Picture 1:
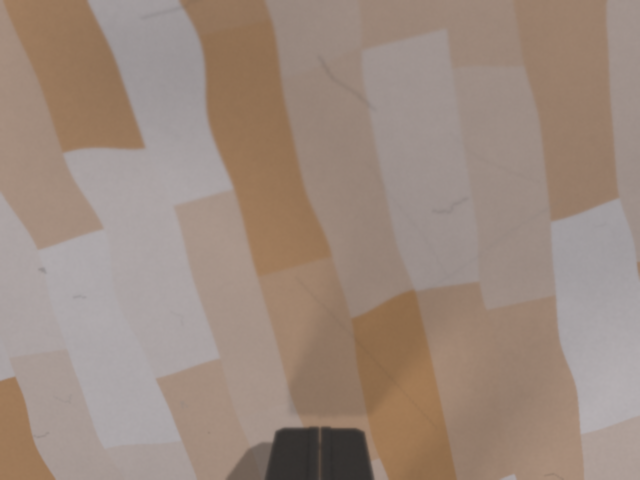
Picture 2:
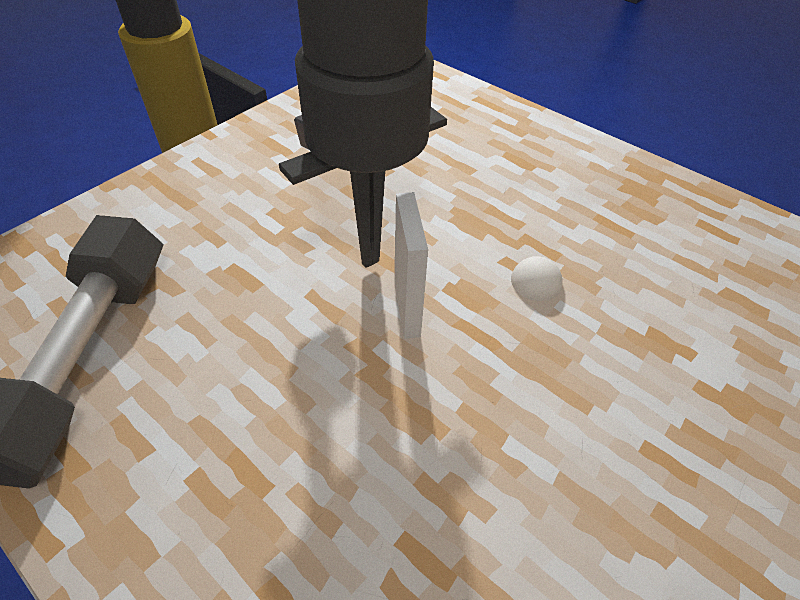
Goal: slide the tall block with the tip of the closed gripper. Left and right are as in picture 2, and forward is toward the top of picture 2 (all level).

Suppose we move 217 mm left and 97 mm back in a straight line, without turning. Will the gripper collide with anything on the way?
Yes
